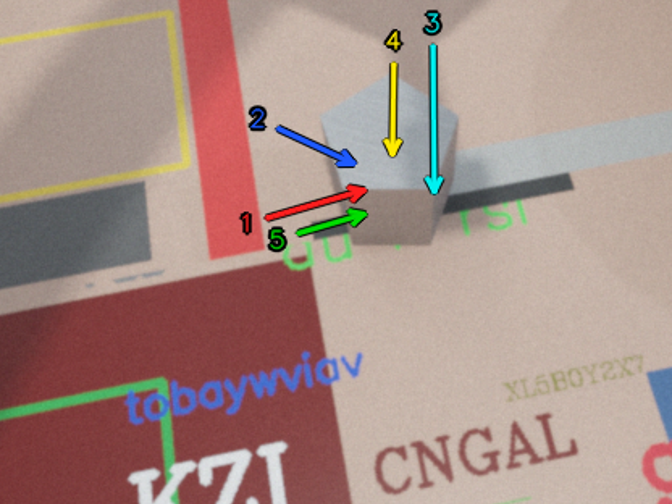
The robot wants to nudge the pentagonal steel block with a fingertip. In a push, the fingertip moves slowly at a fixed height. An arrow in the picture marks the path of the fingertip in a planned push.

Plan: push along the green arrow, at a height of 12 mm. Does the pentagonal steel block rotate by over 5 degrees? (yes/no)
yes
